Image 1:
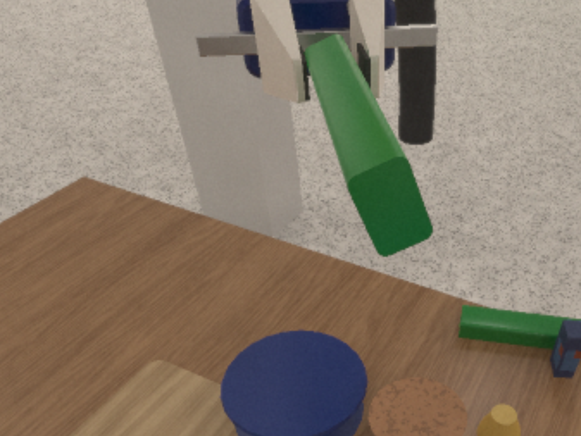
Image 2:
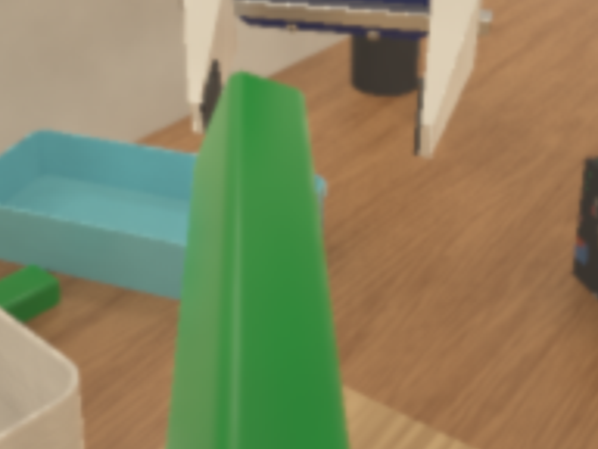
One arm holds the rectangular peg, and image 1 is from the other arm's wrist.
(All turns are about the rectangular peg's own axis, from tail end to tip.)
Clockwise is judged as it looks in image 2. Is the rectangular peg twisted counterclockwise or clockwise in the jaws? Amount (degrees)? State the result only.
Clockwise, 21°
